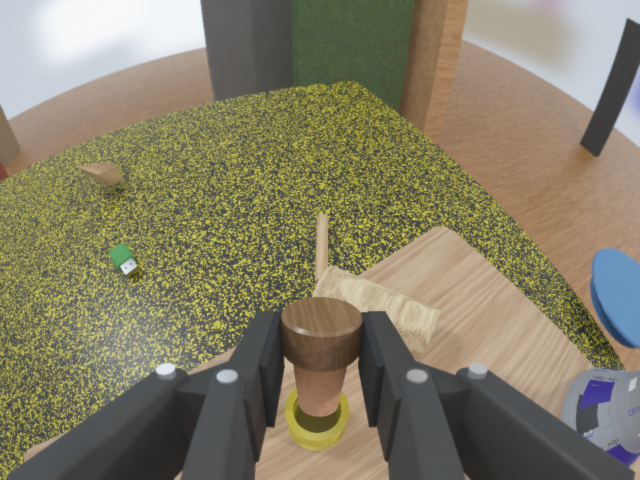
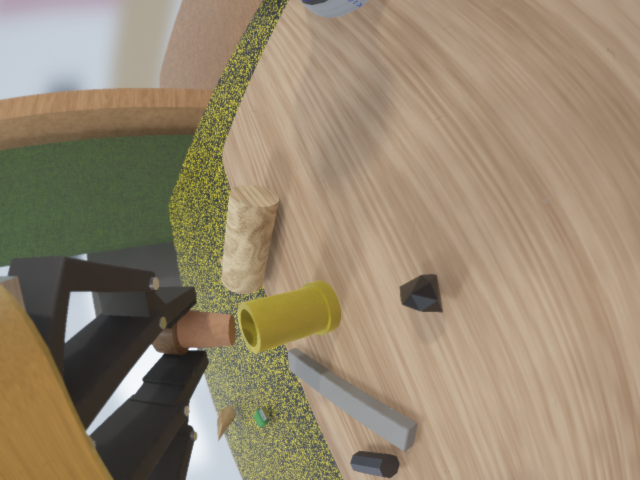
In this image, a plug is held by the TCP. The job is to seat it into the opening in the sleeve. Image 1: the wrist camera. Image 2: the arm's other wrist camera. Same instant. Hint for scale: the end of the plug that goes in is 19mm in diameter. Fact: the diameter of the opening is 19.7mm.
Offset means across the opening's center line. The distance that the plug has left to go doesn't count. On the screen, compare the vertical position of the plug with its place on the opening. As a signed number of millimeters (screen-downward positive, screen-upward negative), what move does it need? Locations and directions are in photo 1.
+1.4 mm
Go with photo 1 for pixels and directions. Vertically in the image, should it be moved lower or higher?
Lower
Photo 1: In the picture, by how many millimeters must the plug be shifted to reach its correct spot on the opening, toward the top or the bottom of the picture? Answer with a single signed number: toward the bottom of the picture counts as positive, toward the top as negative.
+1.4 mm
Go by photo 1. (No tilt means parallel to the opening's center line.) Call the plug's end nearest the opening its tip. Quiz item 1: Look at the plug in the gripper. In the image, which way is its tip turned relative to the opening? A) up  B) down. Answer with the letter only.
B
